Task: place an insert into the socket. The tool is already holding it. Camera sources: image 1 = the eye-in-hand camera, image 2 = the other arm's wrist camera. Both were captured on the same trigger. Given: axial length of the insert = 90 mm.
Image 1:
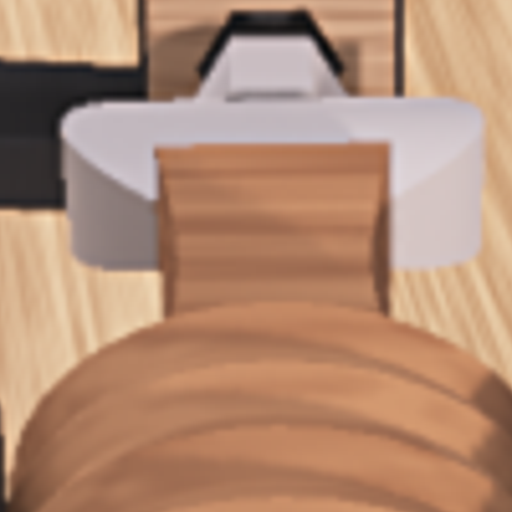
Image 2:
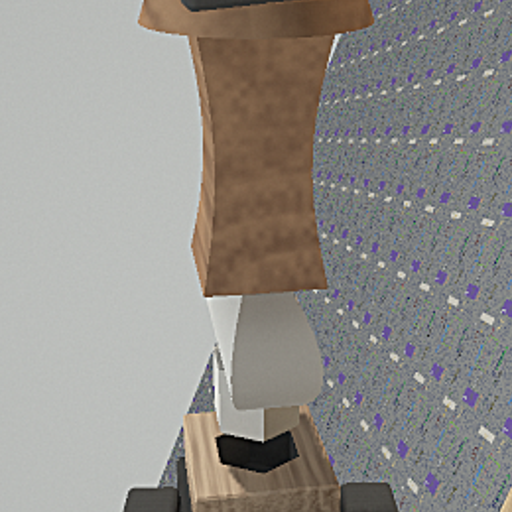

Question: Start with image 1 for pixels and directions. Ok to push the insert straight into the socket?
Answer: Yes. It's lined up and straight, so push it straight in.
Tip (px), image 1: (271,94)
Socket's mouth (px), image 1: (270,69)
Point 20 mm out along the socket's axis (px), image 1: (273,171)
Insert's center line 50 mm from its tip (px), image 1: (277,411)
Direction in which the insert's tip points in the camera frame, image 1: [0.04, -0.39, 0.92]
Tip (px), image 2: (256,417)
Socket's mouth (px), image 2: (256,446)
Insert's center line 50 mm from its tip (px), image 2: (254,90)
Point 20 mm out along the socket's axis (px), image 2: (256,333)
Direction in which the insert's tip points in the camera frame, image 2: [0.01, 0.91, 0.41]
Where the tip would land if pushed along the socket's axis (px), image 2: (256,446)
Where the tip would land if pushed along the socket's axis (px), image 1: (270,68)
